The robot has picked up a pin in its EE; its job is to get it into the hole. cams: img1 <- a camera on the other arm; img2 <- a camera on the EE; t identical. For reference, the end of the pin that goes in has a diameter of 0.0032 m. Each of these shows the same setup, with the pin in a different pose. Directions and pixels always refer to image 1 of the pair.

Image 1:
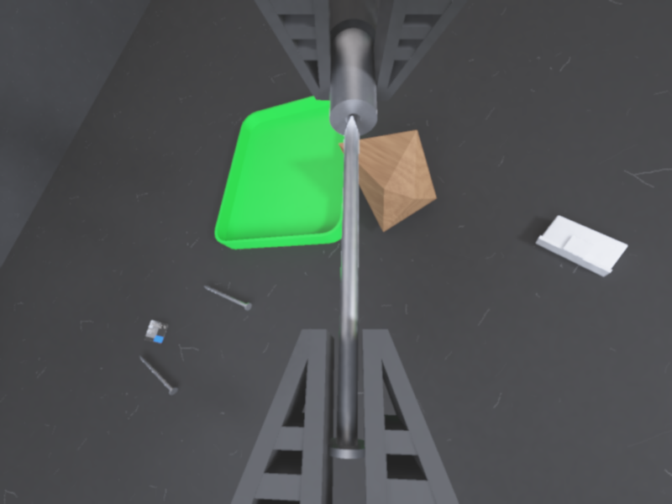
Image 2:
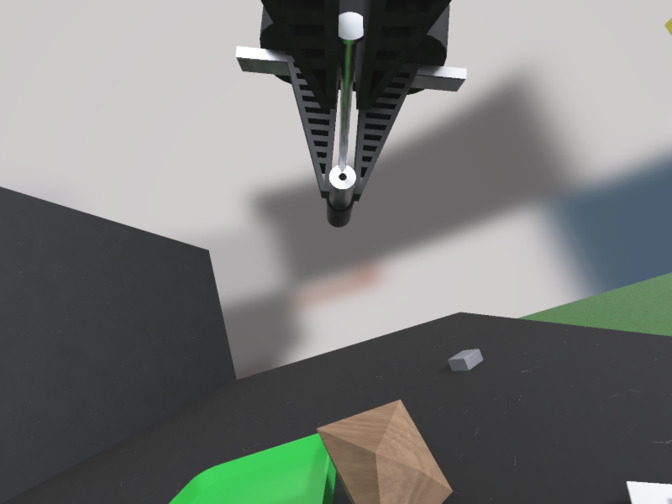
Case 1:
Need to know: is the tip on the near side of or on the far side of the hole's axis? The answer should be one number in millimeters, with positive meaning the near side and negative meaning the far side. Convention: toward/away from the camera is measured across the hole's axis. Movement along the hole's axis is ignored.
2
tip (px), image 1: (351, 117)
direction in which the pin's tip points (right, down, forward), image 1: [0.03, -0.93, 0.36]

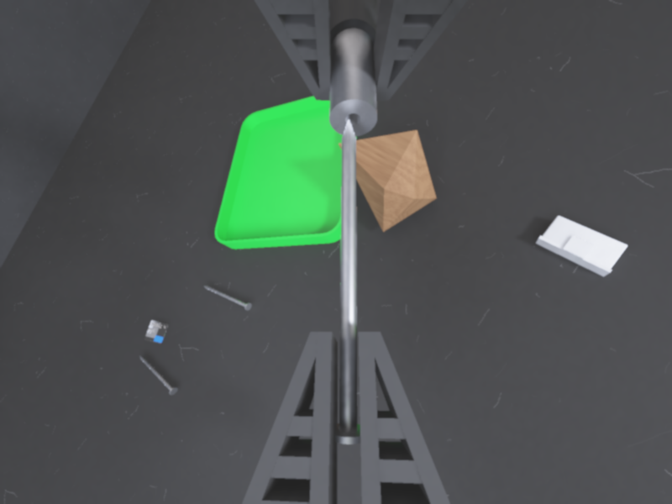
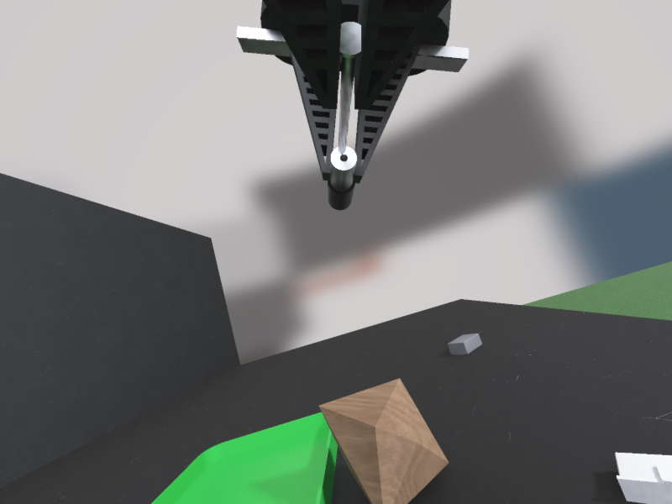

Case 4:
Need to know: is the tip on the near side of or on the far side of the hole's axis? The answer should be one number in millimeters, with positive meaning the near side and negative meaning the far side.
1
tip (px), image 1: (348, 120)
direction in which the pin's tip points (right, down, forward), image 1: [0.01, -0.97, 0.23]

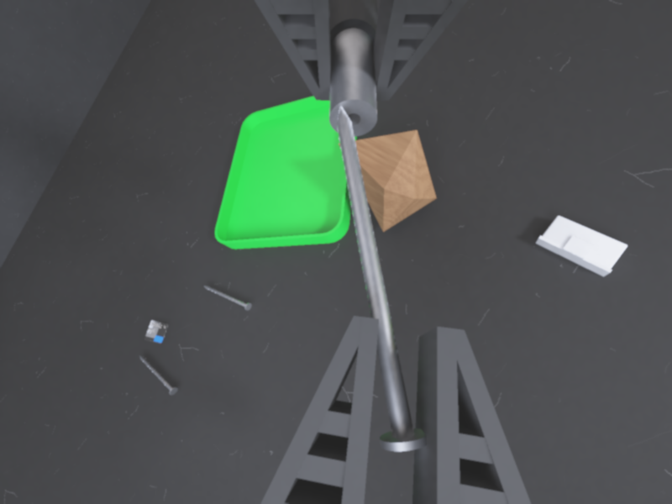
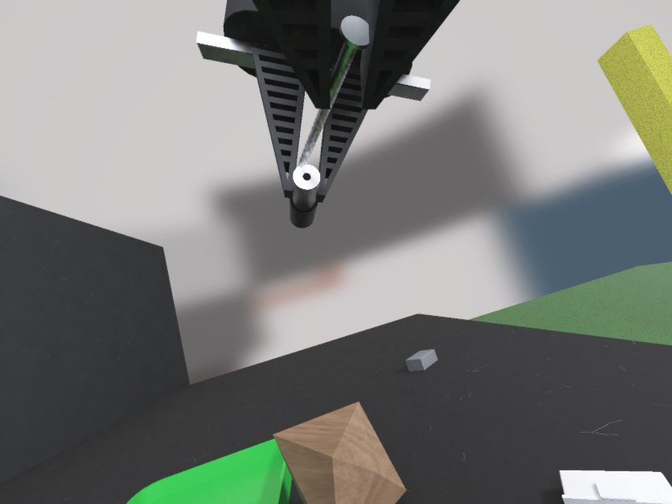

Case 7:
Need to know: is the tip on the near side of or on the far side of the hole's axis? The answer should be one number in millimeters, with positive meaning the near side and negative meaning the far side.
4
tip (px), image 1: (340, 106)
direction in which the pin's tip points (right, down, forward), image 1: [-0.14, -0.93, 0.34]

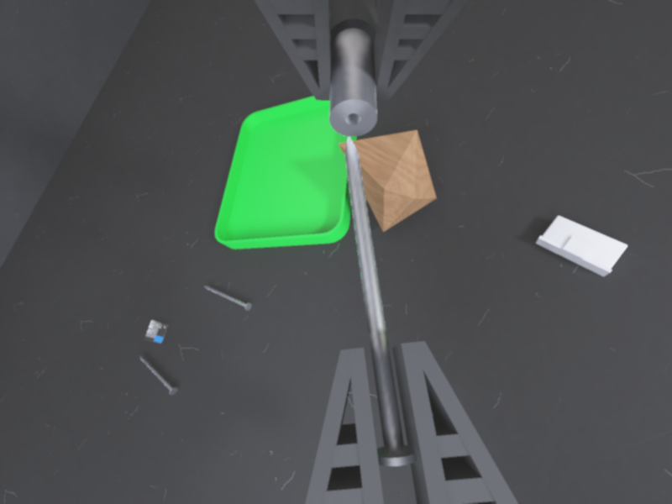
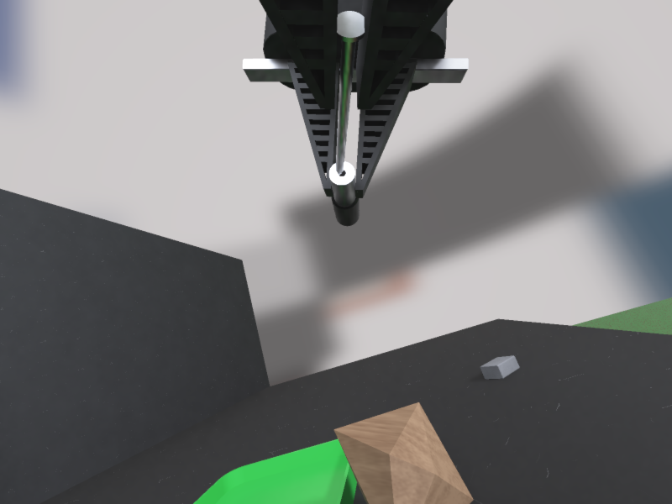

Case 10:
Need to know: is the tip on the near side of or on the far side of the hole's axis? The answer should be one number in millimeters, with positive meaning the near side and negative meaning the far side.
-2
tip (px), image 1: (349, 137)
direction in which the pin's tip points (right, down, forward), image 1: [-0.10, -0.93, 0.36]
